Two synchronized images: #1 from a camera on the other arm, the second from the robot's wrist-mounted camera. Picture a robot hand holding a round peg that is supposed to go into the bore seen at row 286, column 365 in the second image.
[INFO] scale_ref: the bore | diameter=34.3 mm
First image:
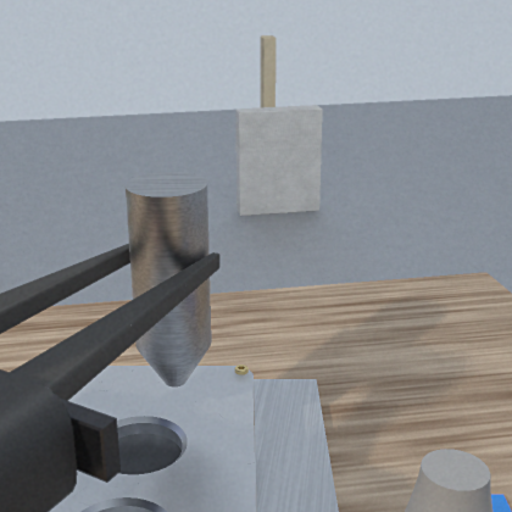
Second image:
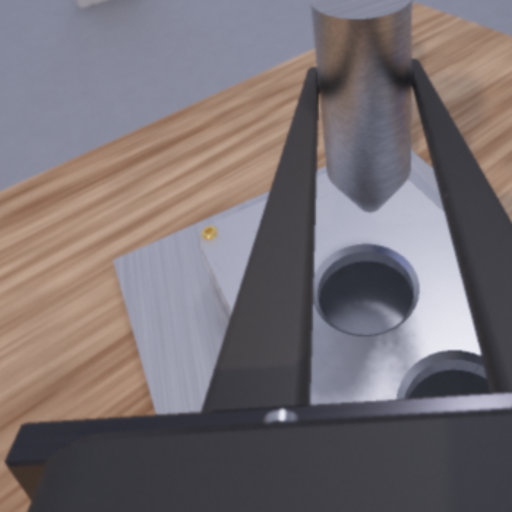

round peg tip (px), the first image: (175, 381)
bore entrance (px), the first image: (138, 443)
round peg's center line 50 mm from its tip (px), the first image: (170, 267)
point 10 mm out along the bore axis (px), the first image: (137, 422)
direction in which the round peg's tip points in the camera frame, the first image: [0.02, 0.92, 0.38]
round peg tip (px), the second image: (370, 203)
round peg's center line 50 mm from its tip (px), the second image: (365, 91)
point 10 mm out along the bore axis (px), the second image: (363, 266)
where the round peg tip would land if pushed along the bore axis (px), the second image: (372, 239)
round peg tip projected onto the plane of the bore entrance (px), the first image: (177, 419)
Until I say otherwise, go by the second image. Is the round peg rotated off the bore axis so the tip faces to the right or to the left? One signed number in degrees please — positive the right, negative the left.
-1
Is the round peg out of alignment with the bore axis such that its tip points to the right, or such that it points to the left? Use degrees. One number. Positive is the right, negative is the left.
-1
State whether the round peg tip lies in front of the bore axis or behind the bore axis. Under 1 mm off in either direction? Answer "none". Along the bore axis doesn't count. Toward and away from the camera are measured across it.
behind
